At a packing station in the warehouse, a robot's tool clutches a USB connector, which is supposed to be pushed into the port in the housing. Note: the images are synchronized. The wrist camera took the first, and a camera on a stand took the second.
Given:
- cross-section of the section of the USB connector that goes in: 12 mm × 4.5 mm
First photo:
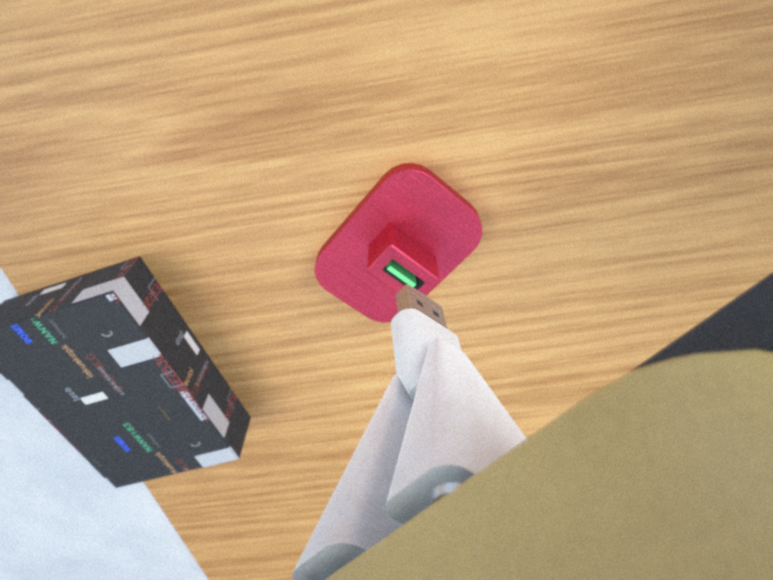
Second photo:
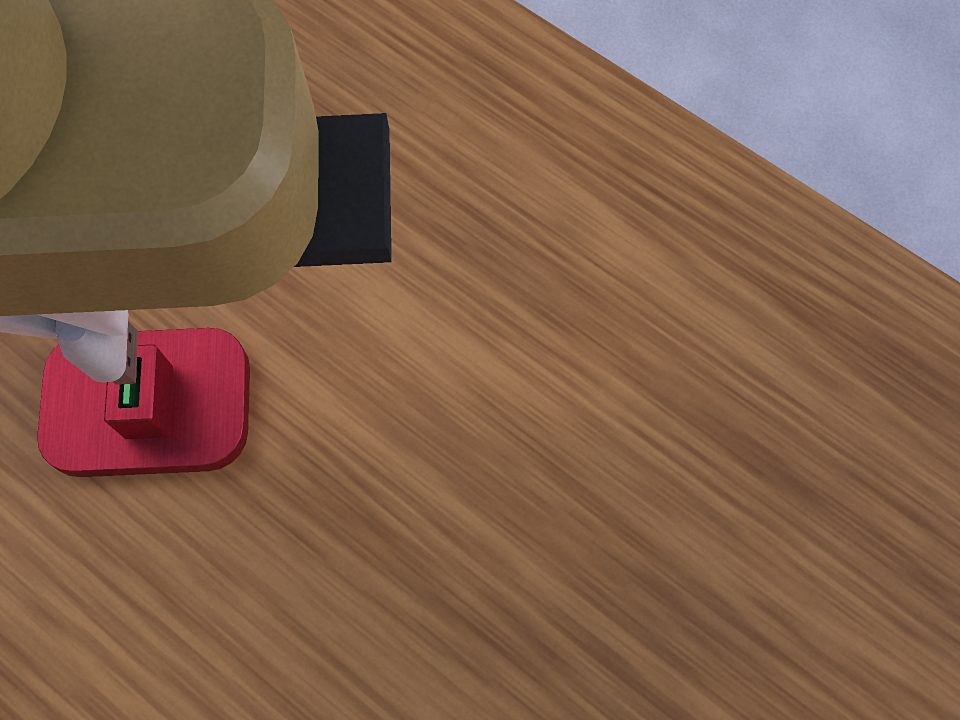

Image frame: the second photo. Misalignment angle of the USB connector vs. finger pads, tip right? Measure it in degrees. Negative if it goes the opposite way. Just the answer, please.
-1
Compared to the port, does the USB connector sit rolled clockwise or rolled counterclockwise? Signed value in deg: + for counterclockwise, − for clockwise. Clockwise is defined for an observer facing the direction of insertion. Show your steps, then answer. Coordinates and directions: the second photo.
Across its tip, its midline runs from (125, 384) to (128, 330)
Matched to the port, that would run from (125, 384) to (128, 330)
So it's rolled about 0°
=> 0
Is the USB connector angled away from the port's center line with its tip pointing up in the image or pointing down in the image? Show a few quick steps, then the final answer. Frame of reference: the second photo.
Tip at (127, 357)
10 mm back along its center line: (112, 344)
If it were straight, that would be at (111, 340)
The difference has a component of 3.3 px down in the image
At about 4.55 px/mm, that's 3.3 / 4.55 = 0.7 mm
Its rear end leans asin(0.7 / 10) = 4° that way, so its tip points up in the image
=> Up
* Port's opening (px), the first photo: (403, 276)
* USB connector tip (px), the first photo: (419, 300)
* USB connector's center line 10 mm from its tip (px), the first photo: (423, 325)
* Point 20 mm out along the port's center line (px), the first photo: (406, 318)
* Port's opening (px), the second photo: (130, 382)
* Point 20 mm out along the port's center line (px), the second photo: (100, 352)
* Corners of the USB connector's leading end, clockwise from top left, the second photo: (117, 331), (138, 330), (136, 383), (115, 384)
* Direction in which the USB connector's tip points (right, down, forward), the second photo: [0.01, 0.27, 0.96]
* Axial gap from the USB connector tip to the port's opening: 17.0 mm
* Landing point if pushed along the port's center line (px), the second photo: (150, 382)
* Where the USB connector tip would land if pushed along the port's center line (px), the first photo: (415, 265)
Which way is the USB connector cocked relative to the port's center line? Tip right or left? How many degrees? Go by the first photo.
3 degrees left
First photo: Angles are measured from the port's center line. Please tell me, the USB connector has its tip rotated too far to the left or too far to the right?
Too far to the left.
